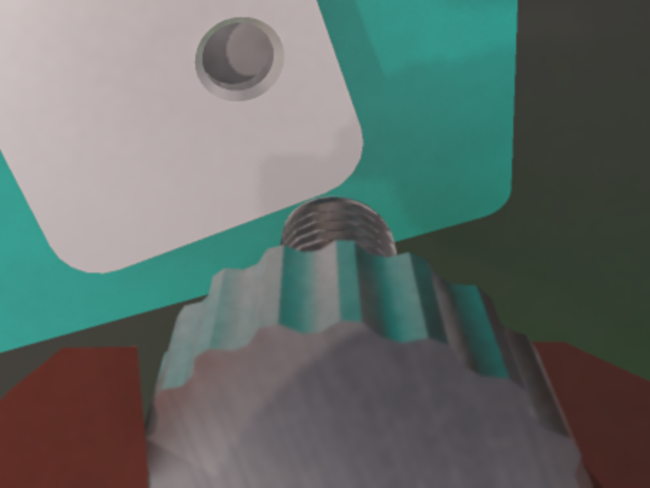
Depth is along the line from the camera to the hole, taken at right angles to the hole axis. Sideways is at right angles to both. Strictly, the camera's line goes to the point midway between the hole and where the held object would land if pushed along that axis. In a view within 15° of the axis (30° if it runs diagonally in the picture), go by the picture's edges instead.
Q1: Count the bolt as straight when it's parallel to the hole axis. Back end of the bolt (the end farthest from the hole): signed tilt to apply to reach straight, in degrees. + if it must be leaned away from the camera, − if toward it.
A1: 9°
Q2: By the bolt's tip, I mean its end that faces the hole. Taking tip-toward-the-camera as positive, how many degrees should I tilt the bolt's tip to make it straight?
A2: 9 degrees
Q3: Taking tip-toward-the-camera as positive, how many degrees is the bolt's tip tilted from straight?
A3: -9 degrees
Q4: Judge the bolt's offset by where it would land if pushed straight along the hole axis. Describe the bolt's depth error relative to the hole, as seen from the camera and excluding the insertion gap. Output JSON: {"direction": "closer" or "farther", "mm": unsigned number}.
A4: {"direction": "farther", "mm": 3.6}
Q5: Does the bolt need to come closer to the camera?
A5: Yes.
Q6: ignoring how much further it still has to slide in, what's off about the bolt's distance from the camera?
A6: it's too far
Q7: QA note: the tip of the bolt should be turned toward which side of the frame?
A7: Left
